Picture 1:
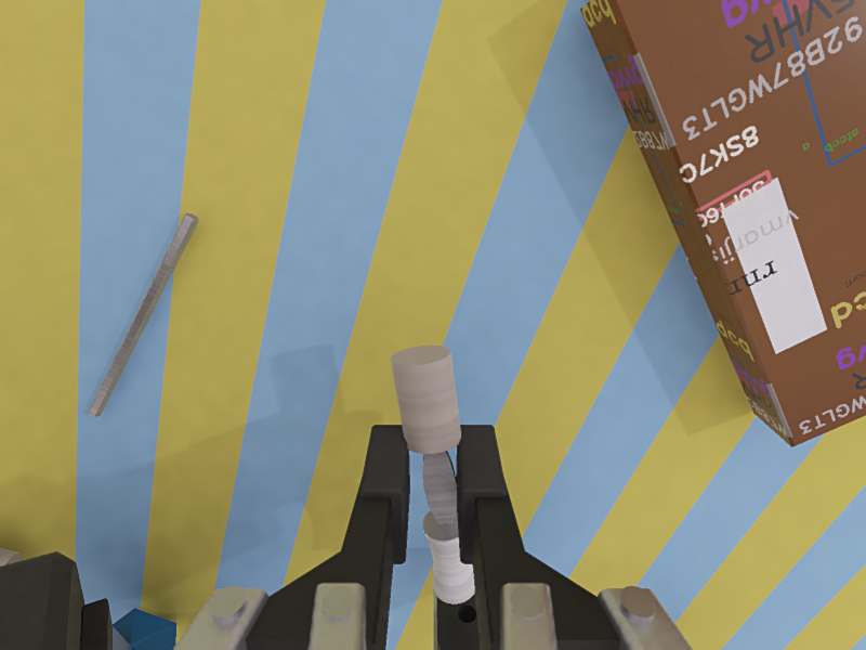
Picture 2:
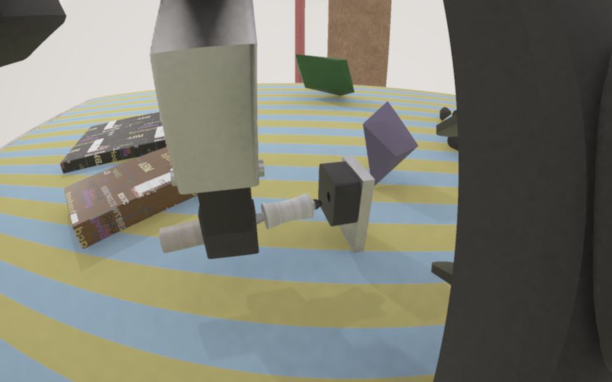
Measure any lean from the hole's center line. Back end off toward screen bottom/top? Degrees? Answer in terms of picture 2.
Toward screen bottom, 6°
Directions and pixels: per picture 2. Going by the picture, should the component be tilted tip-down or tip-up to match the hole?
tip-down
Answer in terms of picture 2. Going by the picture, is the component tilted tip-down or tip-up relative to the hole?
tip-up
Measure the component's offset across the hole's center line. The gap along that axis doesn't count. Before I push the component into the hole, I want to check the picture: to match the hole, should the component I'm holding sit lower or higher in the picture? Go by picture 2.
higher
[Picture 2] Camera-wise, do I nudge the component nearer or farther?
farther
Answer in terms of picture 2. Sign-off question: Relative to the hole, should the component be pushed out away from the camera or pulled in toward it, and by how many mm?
Out away from the camera, 1 mm
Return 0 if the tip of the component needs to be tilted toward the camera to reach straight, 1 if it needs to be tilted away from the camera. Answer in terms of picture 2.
0
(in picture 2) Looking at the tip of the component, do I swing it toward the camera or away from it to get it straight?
Toward
